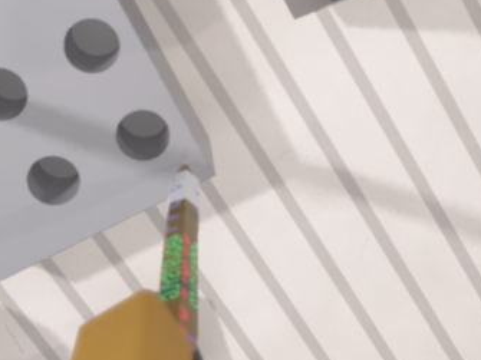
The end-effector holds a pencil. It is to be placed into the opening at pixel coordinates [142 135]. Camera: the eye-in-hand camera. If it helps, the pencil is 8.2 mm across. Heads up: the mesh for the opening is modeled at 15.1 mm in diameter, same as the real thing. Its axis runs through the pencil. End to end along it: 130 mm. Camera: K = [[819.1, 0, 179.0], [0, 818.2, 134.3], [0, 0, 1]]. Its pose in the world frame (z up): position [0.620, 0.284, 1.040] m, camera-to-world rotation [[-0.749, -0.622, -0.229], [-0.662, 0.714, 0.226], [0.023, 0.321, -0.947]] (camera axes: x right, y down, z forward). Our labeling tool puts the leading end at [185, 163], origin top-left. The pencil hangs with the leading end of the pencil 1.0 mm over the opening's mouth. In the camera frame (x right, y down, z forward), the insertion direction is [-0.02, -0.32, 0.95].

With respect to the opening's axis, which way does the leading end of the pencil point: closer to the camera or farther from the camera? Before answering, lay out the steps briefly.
If it were straight, the pencil would be seen about 21° from end-on
It's seen about 19° from end-on
Its back end leans 21 - 19 = 2° closer to the camera, so its leading end points farther from the camera
Answer: Farther
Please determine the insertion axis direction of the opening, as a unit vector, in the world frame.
[0.00, 0.00, -1.00]
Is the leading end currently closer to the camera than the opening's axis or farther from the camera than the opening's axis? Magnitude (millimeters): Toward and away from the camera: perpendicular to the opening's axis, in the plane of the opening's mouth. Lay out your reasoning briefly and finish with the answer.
Leading end at [185, 163], opening at [142, 135]
Gap along the axis ≈ 1.0 mm
Pushed straight in, it lands at [185, 162]
Its miss has a component of 27.1 px farther from the camera
Scale that way ≈ 3.35 px/mm
Offset = 27.1 / 3.35 = 8.1 mm
Answer: Farther, 8.1 mm
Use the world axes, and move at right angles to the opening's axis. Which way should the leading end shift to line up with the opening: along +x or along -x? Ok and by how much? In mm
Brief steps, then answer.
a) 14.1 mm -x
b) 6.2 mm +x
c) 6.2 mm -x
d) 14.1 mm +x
Move right ≈ -11.7 mm, along [-0.74, -0.67, 0.00]
Move farther from the camera ≈ -8.1 mm, along [-0.67, 0.74, 0.00]
x: -11.7 × -0.74 + -8.1 × -0.67 = 14.1 mm
Answer: d
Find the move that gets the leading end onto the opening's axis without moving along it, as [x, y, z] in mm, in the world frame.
[14.1, 1.8, 0.0]
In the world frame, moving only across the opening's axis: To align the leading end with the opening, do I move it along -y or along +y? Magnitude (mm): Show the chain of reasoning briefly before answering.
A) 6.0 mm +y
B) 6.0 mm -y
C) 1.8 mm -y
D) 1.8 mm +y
Move right ≈ -11.7 mm, along [-0.74, -0.67, 0.00]
Move farther from the camera ≈ -8.1 mm, along [-0.67, 0.74, 0.00]
y: -11.7 × -0.67 + -8.1 × 0.74 = 1.8 mm
Answer: D
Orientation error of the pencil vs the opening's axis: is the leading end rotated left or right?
Right
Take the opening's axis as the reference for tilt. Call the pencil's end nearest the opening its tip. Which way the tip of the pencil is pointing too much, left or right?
It points too much to the right.
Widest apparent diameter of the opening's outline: 54 px
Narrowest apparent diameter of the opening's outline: 51 px
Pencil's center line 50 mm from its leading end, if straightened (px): [191, 242]
